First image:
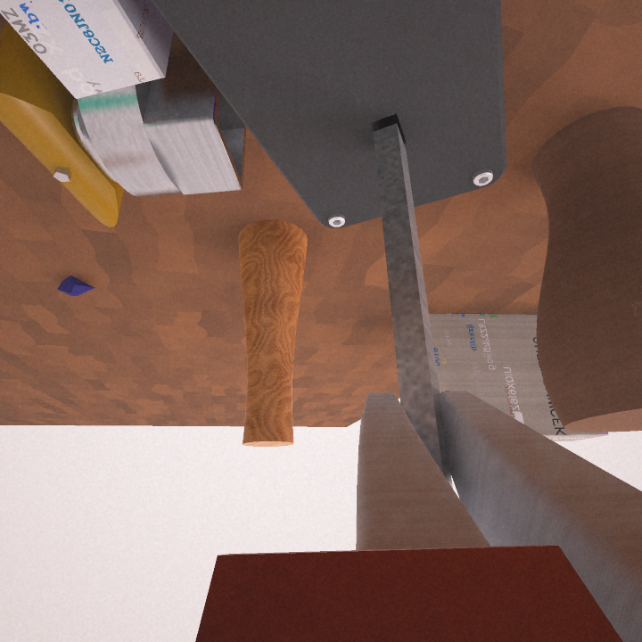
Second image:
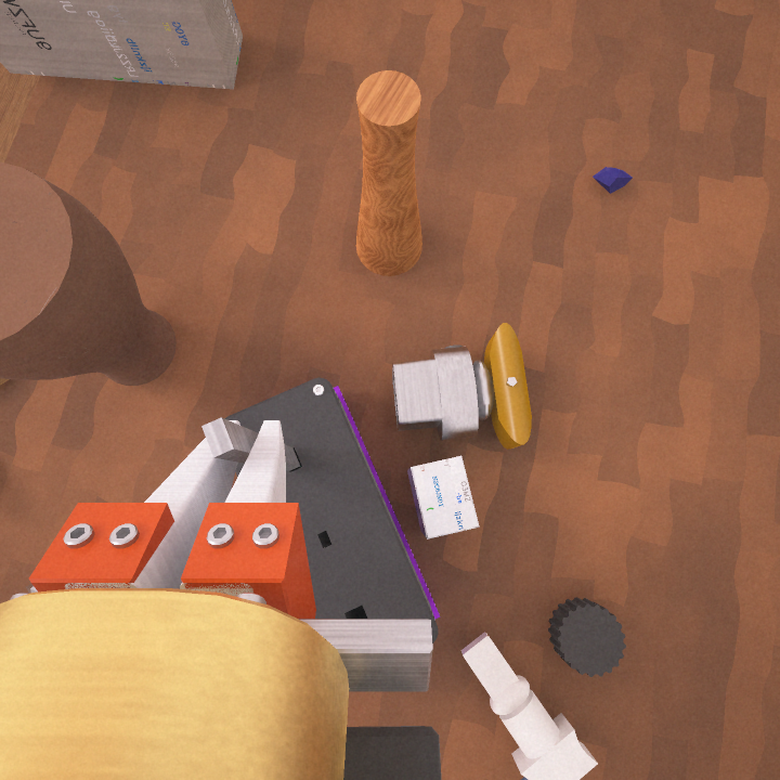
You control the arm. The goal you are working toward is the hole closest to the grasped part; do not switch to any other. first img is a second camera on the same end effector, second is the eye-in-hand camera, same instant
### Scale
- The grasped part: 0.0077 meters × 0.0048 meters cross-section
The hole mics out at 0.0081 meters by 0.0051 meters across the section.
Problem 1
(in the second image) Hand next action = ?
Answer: It's lined up and straight, so guide it straight in.

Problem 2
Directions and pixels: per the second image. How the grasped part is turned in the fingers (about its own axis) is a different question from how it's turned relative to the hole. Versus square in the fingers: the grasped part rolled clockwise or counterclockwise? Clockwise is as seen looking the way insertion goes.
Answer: counterclockwise
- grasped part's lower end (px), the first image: x=390, y=141
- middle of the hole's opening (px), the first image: x=389, y=133
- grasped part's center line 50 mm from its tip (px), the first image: x=419, y=381
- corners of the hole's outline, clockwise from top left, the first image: x=371, y=123, x=396, y=114, x=405, y=143, x=382, y=151
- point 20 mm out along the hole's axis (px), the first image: x=398, y=213
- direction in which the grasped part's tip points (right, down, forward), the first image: [-0.02, -0.92, 0.39]
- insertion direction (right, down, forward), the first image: [-0.02, -0.92, 0.39]
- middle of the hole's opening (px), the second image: x=292, y=460
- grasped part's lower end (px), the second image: x=290, y=459
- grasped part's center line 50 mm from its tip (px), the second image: x=256, y=449
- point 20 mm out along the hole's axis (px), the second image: x=281, y=456
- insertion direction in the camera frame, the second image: [0.00, 0.20, 0.98]
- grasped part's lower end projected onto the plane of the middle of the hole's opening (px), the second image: x=291, y=459
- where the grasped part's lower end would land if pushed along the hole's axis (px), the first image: x=389, y=134
